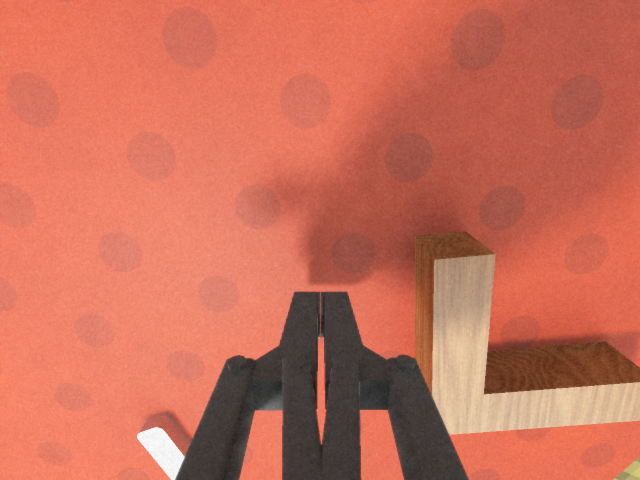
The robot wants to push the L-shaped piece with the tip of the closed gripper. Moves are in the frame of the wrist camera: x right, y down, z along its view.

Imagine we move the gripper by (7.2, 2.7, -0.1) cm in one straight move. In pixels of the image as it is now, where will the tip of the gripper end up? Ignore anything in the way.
(514, 376)

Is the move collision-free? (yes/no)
no
